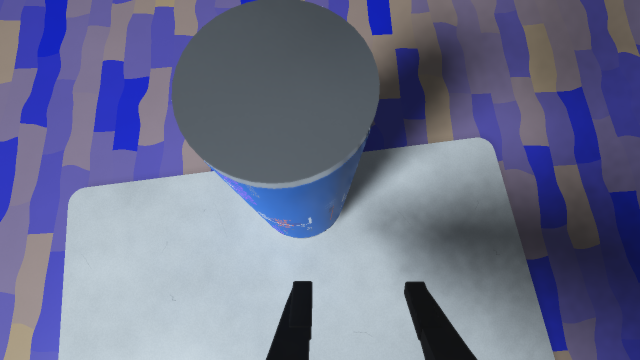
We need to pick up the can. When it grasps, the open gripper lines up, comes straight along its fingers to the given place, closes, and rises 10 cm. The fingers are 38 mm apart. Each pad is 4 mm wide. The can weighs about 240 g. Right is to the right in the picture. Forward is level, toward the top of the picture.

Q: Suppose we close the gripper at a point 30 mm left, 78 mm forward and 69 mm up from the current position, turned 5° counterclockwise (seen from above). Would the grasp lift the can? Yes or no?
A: No
